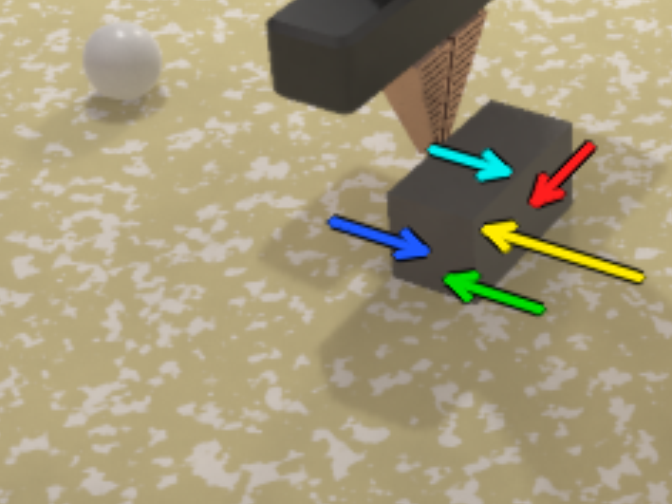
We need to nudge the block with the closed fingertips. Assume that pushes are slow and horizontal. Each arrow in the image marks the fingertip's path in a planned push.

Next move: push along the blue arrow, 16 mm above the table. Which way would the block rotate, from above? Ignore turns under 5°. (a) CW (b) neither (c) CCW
c
